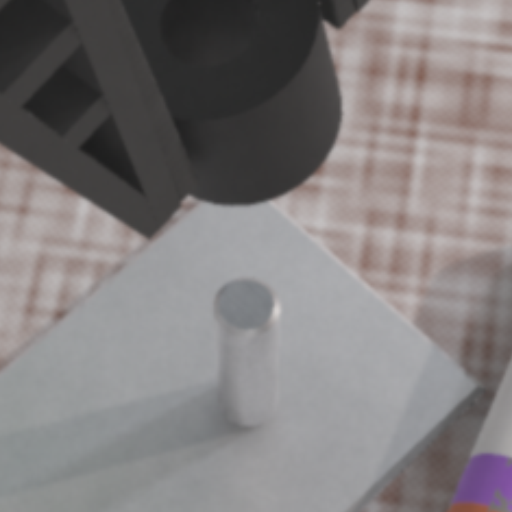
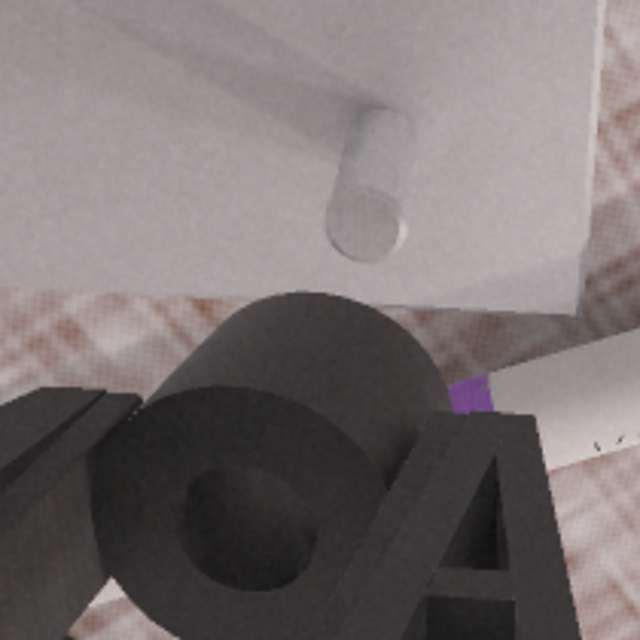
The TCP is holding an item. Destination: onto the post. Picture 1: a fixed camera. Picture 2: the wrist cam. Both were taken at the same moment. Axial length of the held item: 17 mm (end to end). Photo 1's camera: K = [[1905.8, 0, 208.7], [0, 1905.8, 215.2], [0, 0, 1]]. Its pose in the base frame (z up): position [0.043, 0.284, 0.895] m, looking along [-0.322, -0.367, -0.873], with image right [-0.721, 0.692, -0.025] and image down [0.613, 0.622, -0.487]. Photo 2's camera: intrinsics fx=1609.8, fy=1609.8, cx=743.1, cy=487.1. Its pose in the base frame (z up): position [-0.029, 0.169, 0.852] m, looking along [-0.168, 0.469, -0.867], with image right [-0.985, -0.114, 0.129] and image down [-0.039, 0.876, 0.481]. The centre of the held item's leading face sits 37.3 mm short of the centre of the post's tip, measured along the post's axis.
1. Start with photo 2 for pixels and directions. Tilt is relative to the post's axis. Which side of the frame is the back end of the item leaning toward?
Left
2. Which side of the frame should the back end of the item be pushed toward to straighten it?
Right
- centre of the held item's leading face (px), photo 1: (242, 115)
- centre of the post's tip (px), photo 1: (246, 304)
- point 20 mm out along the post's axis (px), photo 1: (244, 211)
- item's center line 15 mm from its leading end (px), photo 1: (213, 32)
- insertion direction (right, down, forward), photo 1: [0.02, 0.49, 0.87]
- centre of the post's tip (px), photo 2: (365, 227)
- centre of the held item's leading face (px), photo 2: (323, 417)
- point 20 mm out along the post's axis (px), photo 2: (345, 317)
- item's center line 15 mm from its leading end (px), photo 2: (254, 516)
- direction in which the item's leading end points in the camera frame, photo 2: [0.03, -0.43, 0.90]
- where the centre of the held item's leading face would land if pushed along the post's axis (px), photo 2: (365, 227)
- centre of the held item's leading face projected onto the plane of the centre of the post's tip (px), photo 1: (246, 304)
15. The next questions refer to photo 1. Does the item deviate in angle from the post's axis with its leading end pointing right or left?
right
